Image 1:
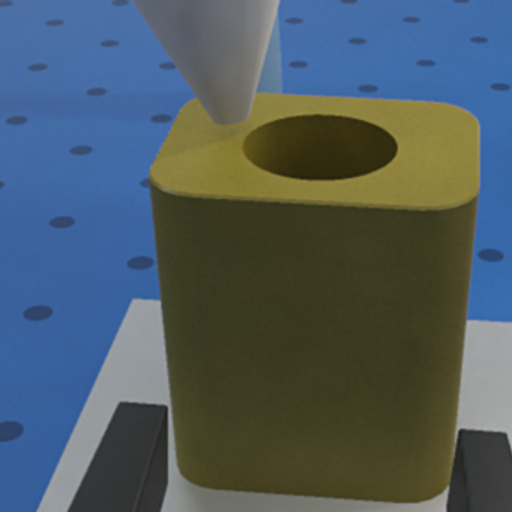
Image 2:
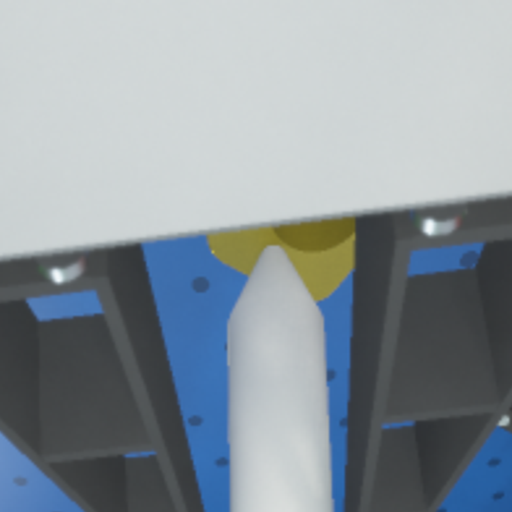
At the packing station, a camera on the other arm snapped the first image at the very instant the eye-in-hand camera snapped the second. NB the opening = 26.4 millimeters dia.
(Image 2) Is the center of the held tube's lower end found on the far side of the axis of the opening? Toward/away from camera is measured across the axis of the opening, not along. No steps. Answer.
yes
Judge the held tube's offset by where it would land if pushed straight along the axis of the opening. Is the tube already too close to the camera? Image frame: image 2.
No
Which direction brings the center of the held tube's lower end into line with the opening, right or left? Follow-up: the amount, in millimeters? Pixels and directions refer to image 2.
right, 14 mm
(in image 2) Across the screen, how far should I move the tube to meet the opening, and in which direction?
14 mm to the right
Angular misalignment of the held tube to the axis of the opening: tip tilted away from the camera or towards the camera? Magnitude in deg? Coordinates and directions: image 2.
towards, 5 degrees
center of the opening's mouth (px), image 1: [320, 145]
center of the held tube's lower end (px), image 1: [230, 117]
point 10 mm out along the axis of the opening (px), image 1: [320, 88]
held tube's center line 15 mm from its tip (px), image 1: [215, 30]
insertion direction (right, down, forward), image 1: [-0.01, 0.79, 0.61]
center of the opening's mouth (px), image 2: [318, 205]
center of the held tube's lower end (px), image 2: [273, 255]
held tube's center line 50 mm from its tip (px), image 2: [278, 417]
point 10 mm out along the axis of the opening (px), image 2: [322, 234]
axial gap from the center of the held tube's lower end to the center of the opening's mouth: 3 mm
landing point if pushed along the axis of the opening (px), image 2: [272, 247]
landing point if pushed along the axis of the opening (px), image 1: [231, 131]
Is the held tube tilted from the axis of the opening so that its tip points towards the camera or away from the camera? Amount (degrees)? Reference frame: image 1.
towards, 1 degree
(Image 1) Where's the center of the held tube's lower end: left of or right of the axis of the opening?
left
